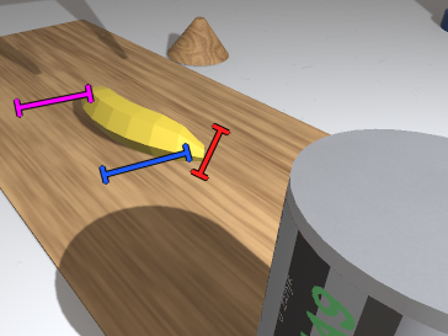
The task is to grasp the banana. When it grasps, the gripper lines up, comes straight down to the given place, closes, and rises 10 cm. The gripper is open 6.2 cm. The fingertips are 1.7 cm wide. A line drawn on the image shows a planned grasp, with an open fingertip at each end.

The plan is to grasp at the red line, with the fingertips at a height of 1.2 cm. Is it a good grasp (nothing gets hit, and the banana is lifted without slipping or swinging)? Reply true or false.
false
